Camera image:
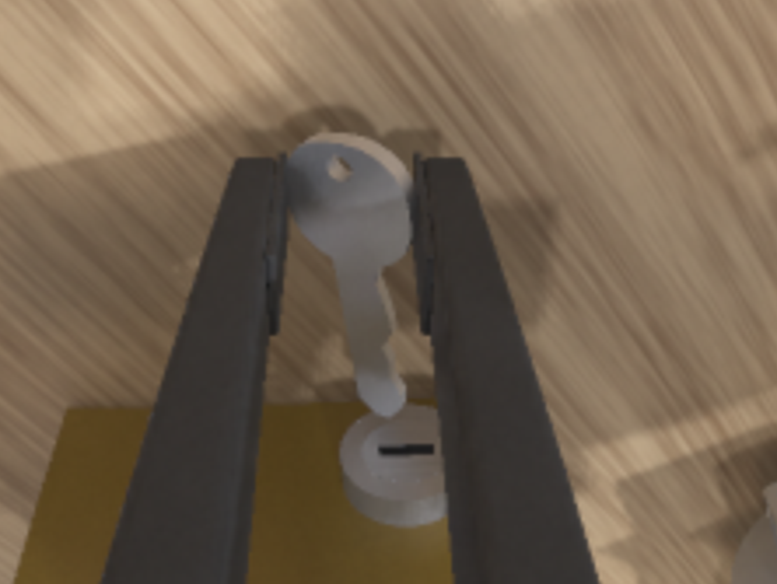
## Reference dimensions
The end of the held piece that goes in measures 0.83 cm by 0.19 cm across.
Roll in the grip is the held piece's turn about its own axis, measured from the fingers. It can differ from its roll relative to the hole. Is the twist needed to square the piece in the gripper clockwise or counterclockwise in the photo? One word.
counterclockwise
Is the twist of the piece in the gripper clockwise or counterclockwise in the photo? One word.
clockwise
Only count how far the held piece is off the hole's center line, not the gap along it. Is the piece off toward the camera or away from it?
away
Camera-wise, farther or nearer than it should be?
Farther
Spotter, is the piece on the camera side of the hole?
No
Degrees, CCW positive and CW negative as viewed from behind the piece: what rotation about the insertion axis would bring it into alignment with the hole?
30°
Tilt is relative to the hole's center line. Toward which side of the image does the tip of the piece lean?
Right
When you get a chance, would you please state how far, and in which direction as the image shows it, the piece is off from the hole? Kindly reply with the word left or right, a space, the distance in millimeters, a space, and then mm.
left 3.1 mm
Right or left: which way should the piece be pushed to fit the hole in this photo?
It should be pushed to the right.
